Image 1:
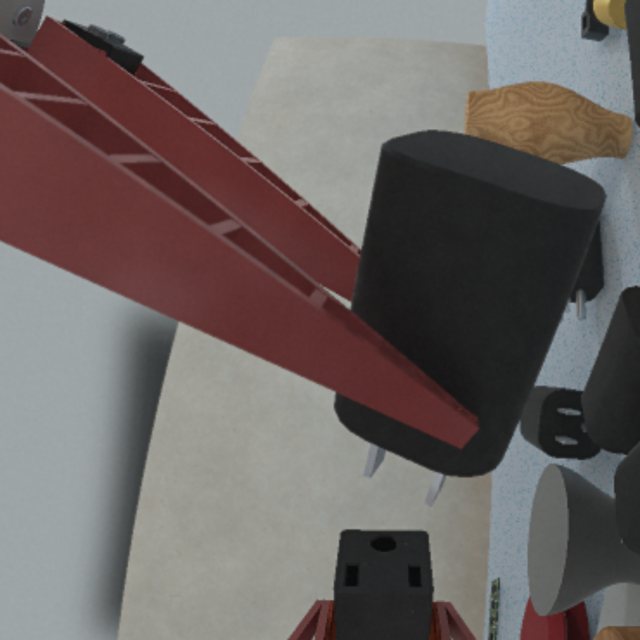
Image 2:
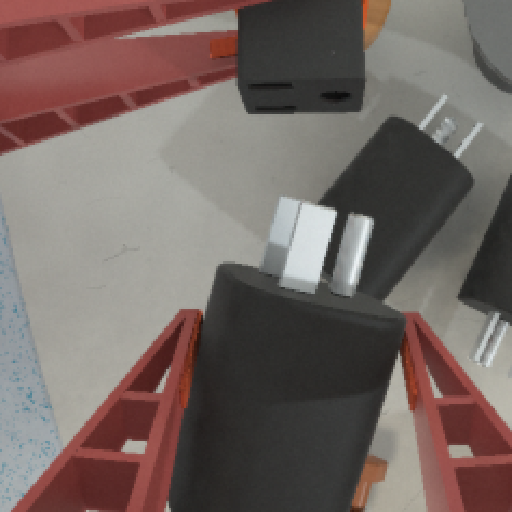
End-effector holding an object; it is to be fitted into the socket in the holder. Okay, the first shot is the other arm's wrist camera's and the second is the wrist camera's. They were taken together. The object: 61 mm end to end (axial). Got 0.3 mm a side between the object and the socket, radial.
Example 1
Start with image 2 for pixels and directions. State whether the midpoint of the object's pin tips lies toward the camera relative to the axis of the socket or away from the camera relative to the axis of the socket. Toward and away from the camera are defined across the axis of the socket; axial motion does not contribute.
Away
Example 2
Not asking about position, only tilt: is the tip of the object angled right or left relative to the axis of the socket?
Right
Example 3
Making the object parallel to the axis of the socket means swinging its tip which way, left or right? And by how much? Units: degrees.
16° left
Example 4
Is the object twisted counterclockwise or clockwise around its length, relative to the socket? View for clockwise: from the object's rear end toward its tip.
Clockwise
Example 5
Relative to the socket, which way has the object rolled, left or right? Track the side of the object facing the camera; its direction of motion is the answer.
Right
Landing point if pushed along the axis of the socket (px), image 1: x=409, y=545
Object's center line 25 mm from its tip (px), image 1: x=444, y=363
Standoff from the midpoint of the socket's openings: 19.1 mm
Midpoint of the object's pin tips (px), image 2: x=332, y=208
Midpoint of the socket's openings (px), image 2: x=302, y=97
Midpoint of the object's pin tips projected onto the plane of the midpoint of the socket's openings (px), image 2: x=330, y=106
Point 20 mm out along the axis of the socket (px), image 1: x=385, y=475
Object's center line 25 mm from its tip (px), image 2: x=297, y=341
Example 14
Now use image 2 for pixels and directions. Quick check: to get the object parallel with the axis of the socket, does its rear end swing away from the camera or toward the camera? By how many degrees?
11° toward
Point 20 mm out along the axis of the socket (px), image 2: x=303, y=208
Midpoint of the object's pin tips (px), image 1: x=412, y=467
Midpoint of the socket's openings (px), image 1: x=384, y=559
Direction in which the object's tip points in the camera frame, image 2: [0.26, -0.96, 0.11]
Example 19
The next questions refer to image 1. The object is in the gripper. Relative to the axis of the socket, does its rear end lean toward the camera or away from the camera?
Toward
